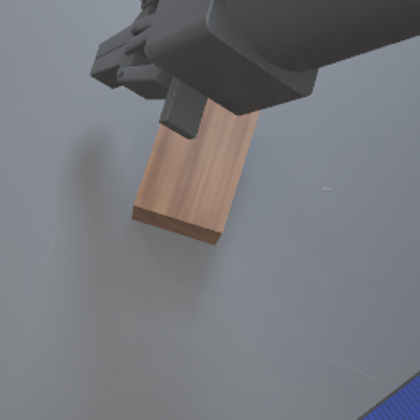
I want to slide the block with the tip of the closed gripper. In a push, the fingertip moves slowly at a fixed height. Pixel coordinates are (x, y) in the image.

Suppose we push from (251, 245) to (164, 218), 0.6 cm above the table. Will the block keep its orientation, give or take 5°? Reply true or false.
false
